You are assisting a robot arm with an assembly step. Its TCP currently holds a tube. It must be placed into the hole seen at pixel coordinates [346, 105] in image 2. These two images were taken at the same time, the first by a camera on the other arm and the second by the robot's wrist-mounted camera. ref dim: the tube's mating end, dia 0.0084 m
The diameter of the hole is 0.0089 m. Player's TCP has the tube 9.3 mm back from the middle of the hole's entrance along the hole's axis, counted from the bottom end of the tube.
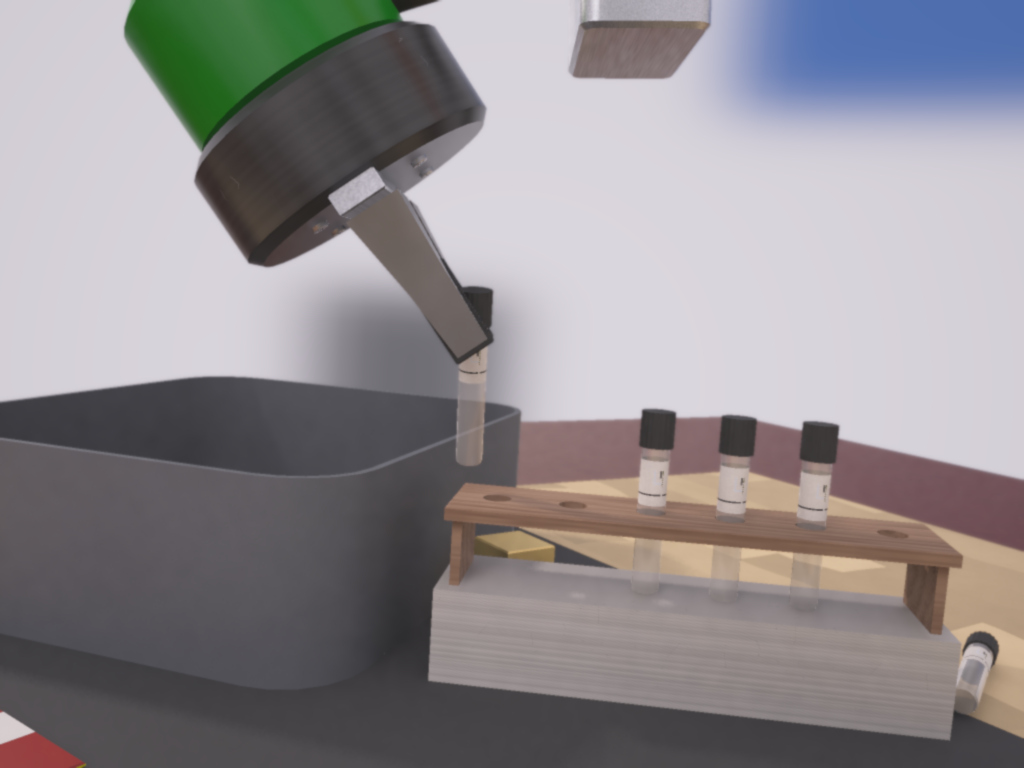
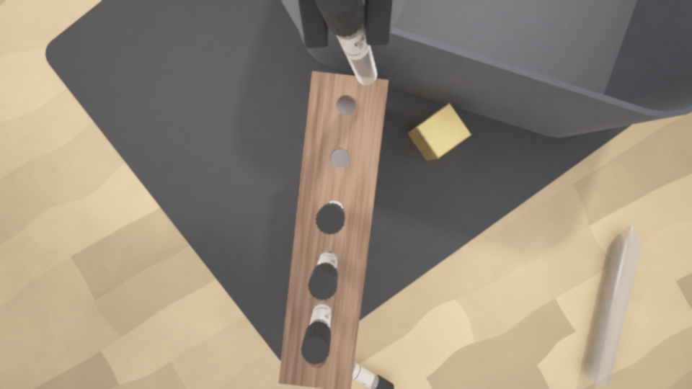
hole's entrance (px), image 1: (497, 498)
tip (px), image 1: (468, 461)
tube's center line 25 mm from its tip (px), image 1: (472, 387)
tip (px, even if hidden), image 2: (367, 75)
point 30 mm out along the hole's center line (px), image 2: (345, 84)
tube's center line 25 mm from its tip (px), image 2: (357, 49)
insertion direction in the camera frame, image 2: [0.00, -0.05, 1.00]
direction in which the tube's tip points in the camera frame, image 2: [0.19, -0.05, 0.98]
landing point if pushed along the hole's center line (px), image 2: (365, 82)
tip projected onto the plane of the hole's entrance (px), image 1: (467, 489)
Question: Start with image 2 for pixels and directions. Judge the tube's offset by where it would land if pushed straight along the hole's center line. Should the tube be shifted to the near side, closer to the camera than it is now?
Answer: Yes
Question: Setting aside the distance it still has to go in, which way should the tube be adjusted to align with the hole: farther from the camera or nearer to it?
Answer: Nearer
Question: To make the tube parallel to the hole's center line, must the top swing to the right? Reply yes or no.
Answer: yes
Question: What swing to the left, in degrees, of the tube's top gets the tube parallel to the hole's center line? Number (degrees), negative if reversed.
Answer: -11.0
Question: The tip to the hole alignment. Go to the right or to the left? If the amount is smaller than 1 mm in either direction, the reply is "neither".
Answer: left
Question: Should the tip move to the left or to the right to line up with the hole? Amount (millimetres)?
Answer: 7.7 mm left
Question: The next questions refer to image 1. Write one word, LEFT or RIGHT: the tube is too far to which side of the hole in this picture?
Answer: LEFT
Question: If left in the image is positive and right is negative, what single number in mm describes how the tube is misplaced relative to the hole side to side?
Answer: +9.6 mm
